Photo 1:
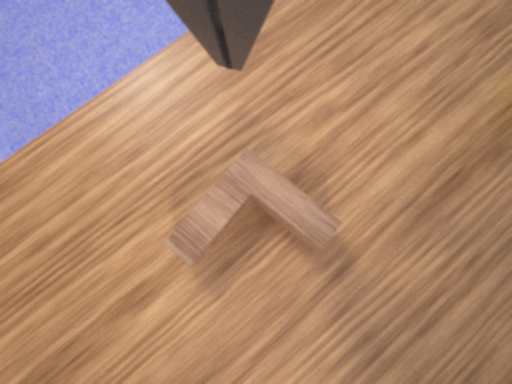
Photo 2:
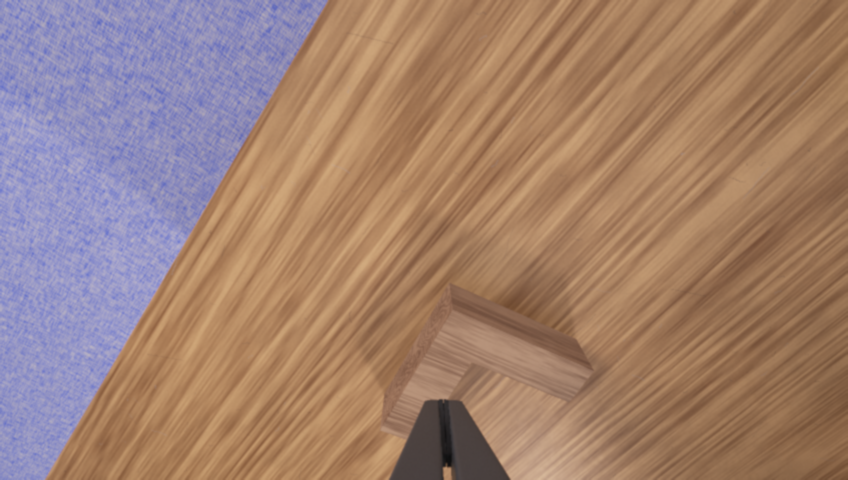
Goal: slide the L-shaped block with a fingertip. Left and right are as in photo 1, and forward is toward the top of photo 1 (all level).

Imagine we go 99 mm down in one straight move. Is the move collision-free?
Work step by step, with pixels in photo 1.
Path of the gripper's tip: [230, 64] to [240, 137]
Height above the table: 116 mm to 18 mm
Nothing is in the way.
Answer: Yes.
